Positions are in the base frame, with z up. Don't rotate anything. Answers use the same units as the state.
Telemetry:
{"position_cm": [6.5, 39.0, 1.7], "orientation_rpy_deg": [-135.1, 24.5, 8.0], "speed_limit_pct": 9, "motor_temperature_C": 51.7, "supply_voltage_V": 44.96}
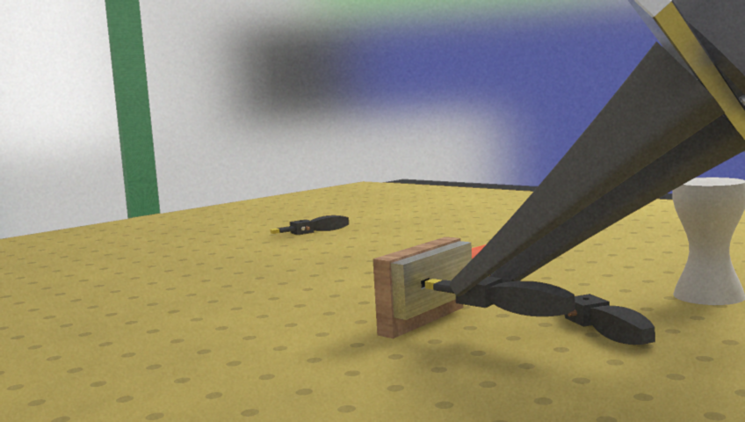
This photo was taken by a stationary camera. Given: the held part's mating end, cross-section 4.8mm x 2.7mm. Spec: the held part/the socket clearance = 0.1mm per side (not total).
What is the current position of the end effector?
[6.5, 39.0, 1.7]

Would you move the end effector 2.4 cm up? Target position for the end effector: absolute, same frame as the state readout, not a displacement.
[6.5, 39.0, 4.1]
